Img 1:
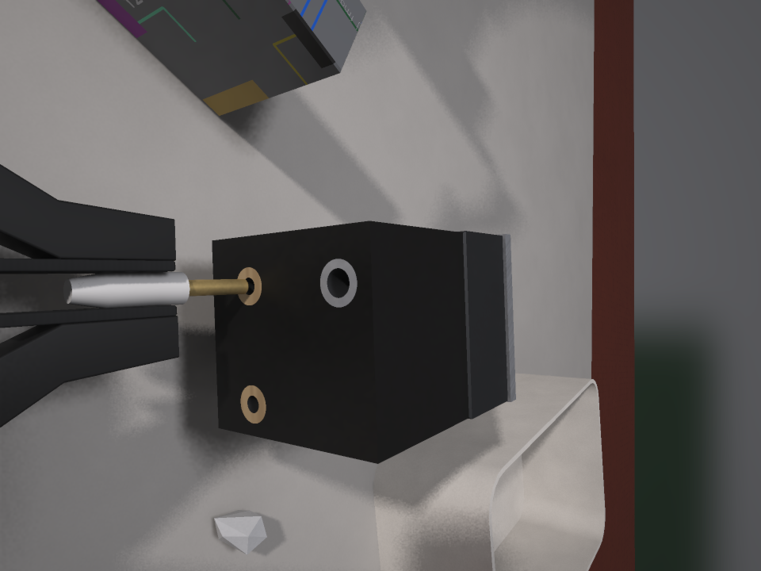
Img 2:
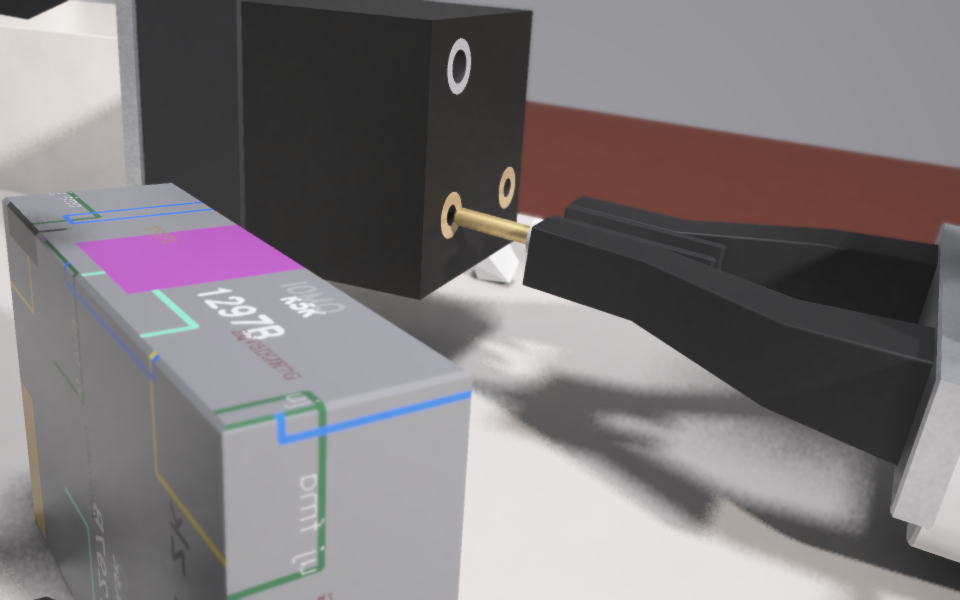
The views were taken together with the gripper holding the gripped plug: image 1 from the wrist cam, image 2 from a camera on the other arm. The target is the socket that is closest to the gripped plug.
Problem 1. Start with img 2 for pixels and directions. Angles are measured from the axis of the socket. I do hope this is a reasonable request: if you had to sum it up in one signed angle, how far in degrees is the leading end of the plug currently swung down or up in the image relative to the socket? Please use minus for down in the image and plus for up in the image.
+5°
